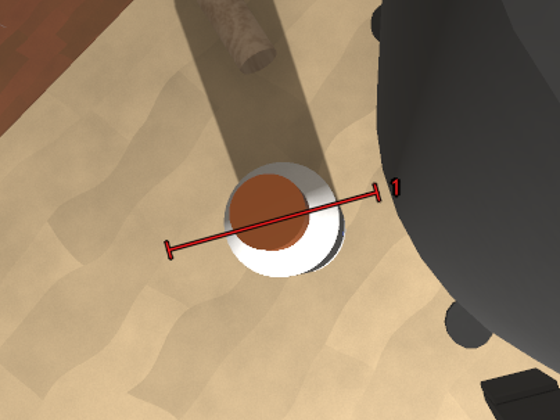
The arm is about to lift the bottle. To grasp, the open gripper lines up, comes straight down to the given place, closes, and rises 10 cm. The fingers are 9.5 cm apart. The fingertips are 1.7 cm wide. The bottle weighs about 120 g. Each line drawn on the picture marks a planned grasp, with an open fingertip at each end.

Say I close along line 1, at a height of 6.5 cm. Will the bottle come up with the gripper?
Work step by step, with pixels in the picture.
Open fingertips: (168, 250) and (376, 192)
Way in: clear.
The fingers overlap it by 4.4 cm from their tips.
Width at the pads: 4.8 cm
Once gripped, the pads press on it head-on.
Weight: about 120 g
Center of mass: (290, 223), 0.1 cm horizontally from the middle of where it's gripped
The pads can hold that.
Answer: Yes
